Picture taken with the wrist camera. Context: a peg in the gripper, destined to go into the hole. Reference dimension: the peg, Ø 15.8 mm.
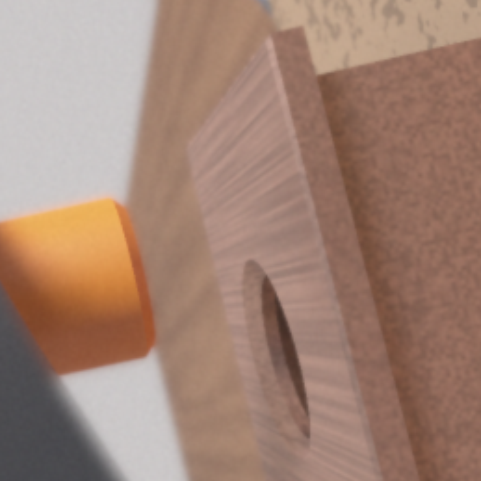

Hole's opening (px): [273, 358]
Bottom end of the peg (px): [138, 274]
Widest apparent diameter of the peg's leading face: 142 px
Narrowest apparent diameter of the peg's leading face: 13 px
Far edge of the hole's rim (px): [256, 358]
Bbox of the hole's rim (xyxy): [247, 277, 303, 441]
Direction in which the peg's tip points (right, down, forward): [0.98, -0.22, -0.05]
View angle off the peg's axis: 85°
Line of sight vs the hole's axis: 78°
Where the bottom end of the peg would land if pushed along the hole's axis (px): [256, 248]
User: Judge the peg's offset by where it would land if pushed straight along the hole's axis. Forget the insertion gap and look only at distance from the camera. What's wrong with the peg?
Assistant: Too close to the camera.
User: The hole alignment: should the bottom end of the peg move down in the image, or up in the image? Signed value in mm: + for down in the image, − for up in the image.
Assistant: +10.7
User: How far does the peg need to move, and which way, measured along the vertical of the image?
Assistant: 10.7 mm toward the bottom
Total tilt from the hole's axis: 0°
